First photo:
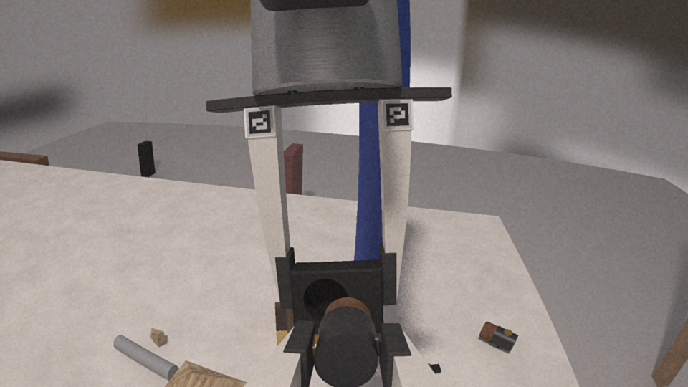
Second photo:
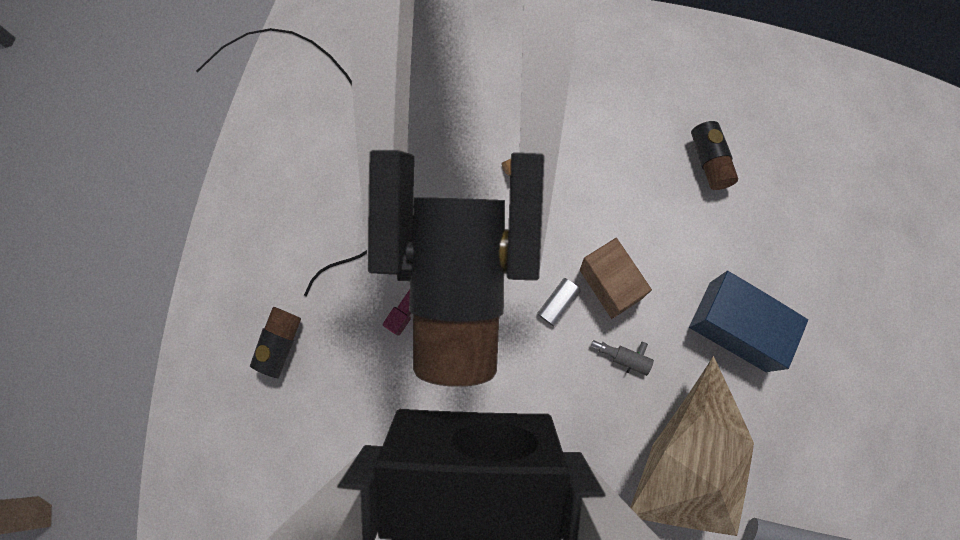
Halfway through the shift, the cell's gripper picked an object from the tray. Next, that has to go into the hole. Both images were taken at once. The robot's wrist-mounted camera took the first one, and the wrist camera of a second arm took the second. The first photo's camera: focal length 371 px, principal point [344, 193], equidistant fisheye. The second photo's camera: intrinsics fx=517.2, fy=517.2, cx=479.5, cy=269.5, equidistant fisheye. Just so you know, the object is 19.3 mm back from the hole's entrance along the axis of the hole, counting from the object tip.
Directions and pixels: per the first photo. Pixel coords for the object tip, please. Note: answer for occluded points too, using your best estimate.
[347, 318]
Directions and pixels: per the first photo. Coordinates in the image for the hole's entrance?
[325, 300]
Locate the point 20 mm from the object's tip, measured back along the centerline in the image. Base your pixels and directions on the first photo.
[346, 333]
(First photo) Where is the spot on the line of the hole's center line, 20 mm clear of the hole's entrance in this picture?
[322, 311]
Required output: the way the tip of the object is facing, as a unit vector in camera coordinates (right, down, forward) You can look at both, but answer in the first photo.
[0.02, -0.02, 1.00]
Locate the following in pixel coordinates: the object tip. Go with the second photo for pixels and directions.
[454, 372]
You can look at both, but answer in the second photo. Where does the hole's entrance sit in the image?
[495, 440]
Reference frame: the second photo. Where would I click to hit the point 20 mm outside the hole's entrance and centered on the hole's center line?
[498, 377]
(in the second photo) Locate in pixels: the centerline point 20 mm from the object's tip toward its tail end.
[456, 305]
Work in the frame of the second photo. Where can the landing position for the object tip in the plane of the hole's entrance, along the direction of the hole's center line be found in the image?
[453, 433]
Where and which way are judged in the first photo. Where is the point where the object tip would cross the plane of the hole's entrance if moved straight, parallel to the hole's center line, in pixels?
[347, 306]
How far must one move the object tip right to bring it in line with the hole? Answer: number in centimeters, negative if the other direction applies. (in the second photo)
1.2
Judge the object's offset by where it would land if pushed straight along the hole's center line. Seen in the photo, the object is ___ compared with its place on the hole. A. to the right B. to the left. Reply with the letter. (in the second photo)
B
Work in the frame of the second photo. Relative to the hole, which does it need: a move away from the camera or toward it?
toward
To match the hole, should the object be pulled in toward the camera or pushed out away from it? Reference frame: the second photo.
Pulled in
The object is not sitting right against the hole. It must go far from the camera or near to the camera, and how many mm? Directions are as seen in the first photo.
Near to the camera, by 2 mm.
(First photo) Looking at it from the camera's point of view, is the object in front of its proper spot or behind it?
behind
